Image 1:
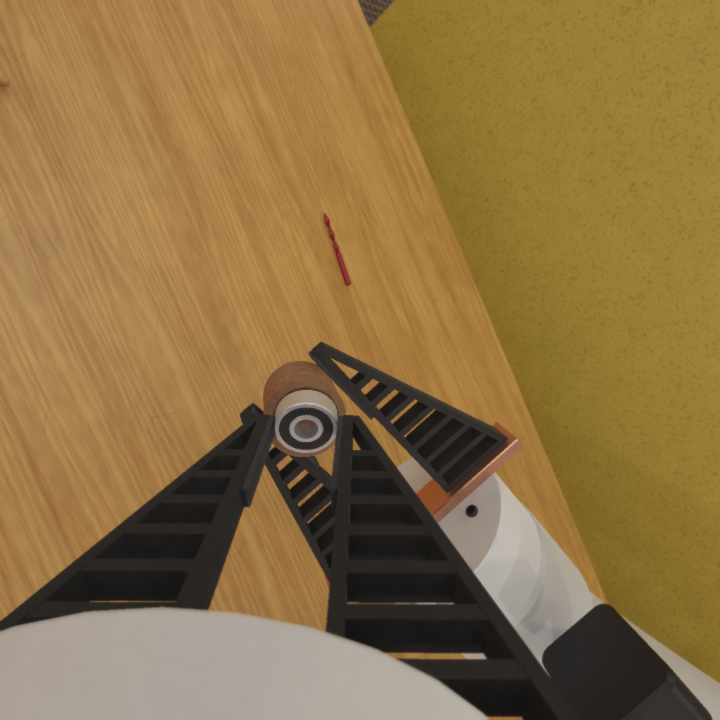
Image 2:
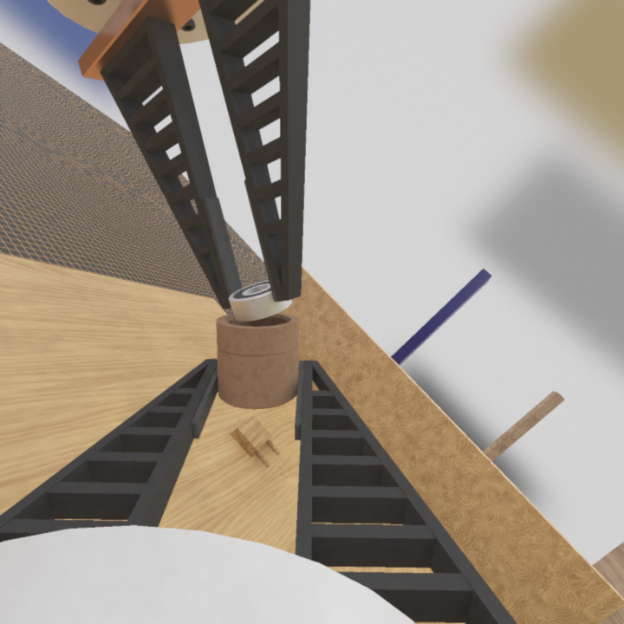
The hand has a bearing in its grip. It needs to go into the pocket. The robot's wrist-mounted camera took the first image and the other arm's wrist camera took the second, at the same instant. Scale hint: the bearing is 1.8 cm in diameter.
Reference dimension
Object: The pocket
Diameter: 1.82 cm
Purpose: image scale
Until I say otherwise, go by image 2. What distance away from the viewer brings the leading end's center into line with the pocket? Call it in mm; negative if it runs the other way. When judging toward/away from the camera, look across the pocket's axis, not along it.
-1.5
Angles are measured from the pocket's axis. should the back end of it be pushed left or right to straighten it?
right
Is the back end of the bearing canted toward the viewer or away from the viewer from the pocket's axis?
toward
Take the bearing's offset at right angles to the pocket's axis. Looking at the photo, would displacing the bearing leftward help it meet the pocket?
Yes
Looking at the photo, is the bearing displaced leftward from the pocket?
No
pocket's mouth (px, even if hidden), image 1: x=305, y=419
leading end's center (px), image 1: x=306, y=415
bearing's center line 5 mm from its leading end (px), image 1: x=306, y=425
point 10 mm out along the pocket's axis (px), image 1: x=309, y=431
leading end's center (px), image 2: x=263, y=309
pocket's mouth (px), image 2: x=258, y=319
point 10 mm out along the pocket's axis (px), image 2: x=257, y=286
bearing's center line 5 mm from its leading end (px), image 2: x=258, y=294
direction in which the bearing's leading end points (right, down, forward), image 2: [0.25, 0.92, 0.31]
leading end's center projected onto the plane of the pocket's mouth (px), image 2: x=263, y=318
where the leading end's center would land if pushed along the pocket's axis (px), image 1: x=305, y=412
